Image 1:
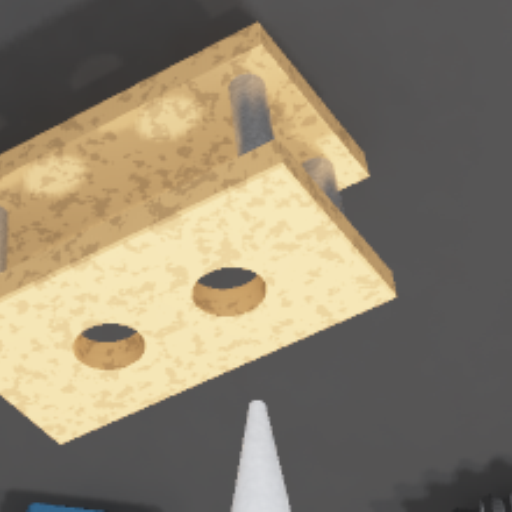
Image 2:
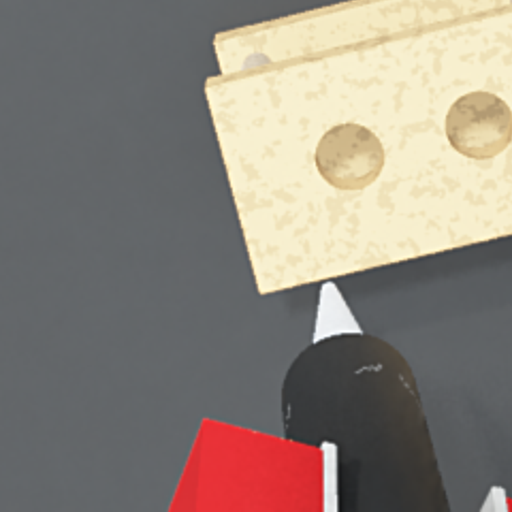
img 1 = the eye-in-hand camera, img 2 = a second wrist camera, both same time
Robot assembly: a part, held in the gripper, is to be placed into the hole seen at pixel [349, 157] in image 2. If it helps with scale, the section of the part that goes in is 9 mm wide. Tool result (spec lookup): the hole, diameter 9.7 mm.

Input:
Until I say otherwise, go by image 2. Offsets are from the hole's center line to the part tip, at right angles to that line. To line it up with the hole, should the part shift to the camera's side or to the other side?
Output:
the camera's side
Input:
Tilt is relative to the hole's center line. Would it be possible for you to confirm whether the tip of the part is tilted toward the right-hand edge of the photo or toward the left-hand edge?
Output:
It is tilted toward the left-hand edge.
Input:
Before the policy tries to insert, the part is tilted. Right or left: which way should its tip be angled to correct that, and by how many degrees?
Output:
Right, 4.0 degrees
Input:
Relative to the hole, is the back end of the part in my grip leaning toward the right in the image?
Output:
Yes
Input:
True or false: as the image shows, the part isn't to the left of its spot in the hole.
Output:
False
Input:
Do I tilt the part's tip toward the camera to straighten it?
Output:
No.
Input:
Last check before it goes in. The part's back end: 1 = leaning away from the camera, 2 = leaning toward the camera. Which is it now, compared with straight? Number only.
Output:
1
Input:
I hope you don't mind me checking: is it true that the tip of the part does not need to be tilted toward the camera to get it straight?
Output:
Yes
